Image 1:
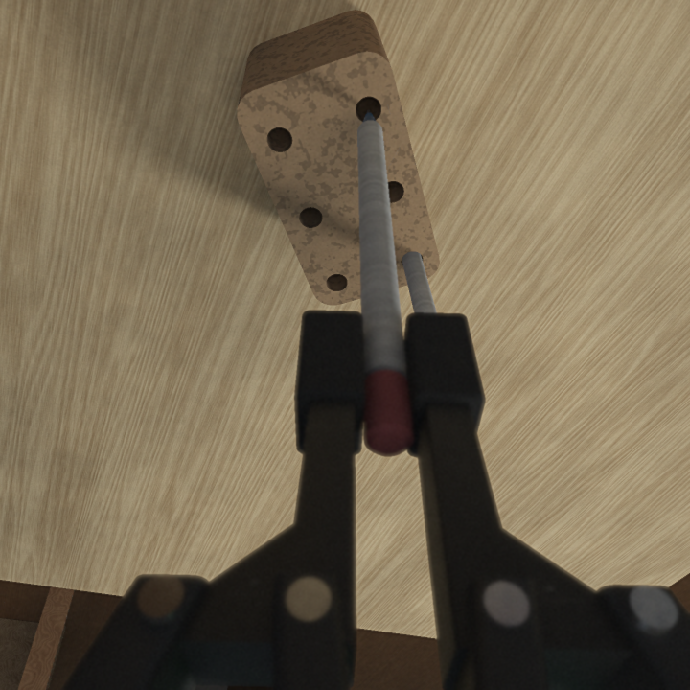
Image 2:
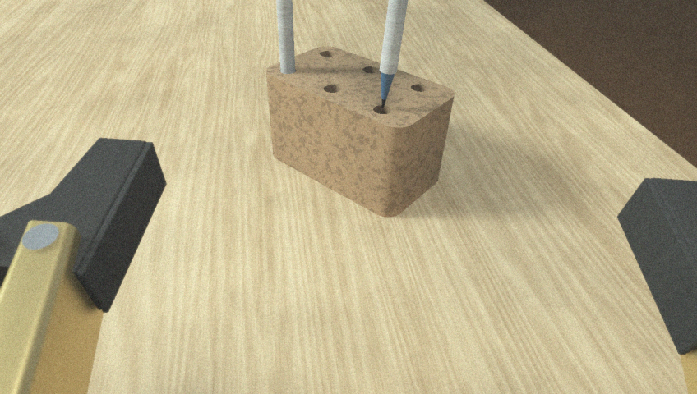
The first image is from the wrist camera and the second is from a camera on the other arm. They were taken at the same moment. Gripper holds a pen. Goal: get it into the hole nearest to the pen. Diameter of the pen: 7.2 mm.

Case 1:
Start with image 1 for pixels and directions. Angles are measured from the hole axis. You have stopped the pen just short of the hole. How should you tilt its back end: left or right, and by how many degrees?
Right, 3.6°
